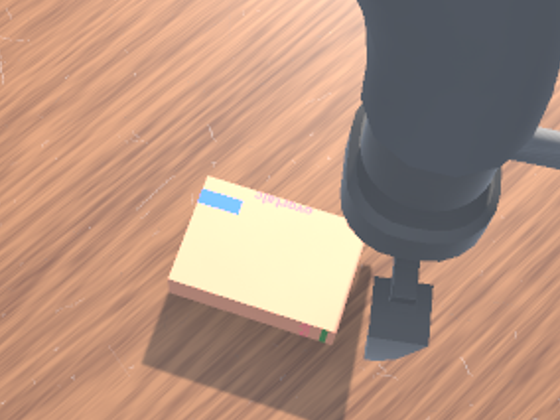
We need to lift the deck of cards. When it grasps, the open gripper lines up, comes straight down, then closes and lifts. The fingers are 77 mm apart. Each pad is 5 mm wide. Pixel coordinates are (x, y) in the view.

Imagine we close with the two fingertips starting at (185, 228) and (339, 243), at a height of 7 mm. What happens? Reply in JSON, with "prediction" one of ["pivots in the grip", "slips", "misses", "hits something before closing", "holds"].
{"prediction": "hits something before closing"}
